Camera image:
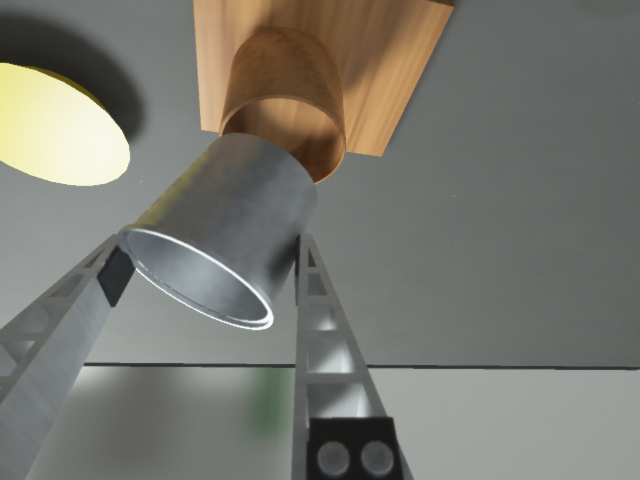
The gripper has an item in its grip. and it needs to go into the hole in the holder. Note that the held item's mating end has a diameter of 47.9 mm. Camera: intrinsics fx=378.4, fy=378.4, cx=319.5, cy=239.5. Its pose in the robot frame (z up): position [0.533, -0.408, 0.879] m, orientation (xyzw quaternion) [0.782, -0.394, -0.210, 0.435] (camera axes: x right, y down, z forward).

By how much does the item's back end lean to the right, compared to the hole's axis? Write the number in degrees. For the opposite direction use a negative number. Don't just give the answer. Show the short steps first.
Leading end at (263, 182)
30 mm back along its center line: (225, 240)
If it were straight, that would be at (257, 246)
The difference has a component of 33.2 px to the left
At about 2.84 px/mm, that's 33.2 / 2.84 = 11.7 mm
Its back end leans asin(11.7 / 30) = 23° that way, so its leading end points to the right
Answer: -23
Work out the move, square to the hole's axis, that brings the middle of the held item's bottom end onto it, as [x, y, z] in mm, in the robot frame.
[3.9, -6.2, 0.0]
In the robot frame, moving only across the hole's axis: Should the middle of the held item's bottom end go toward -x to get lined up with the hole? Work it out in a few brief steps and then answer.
Move to the right ≈ 7.2 mm, along [0.48, -0.88, 0.00]
Move away from the viewer ≈ -0.5 mm, along [-0.88, -0.48, 0.00]
x: 7.2 × 0.48 + -0.5 × -0.88 = 3.9 mm
Answer: No
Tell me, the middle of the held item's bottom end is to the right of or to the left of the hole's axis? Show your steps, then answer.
Leading end at (263, 182), hole at (283, 149)
Gap along the axis ≈ 19.1 mm
Pushed straight in, it lands at (266, 148)
Its miss has a component of 17.1 px to the left
Scale that way ≈ 2.36 px/mm
Offset = 17.1 / 2.36 = 7.2 mm
Answer: Left
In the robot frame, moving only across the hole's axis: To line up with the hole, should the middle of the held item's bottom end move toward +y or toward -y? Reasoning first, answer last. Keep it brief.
Move to the right ≈ 7.2 mm, along [0.48, -0.88, 0.00]
Move away from the viewer ≈ -0.5 mm, along [-0.88, -0.48, 0.00]
y: 7.2 × -0.88 + -0.5 × -0.48 = -6.1 mm
Answer: -y
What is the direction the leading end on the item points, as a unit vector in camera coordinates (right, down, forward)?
[0.38, -0.77, 0.52]
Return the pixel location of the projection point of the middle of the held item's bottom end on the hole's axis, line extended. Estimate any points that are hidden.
(281, 183)
